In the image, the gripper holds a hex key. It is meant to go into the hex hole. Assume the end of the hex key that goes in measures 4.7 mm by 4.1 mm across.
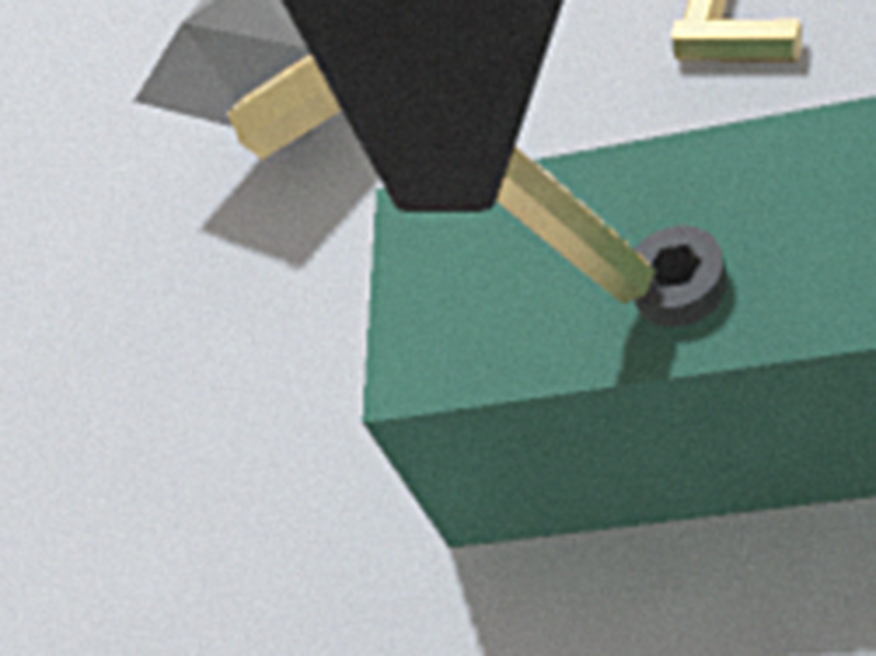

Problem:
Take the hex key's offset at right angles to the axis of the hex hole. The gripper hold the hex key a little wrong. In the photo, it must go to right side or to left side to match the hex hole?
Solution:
Right side
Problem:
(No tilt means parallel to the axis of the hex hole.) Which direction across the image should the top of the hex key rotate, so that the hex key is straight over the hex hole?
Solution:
Right
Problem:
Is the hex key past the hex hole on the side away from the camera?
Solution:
No
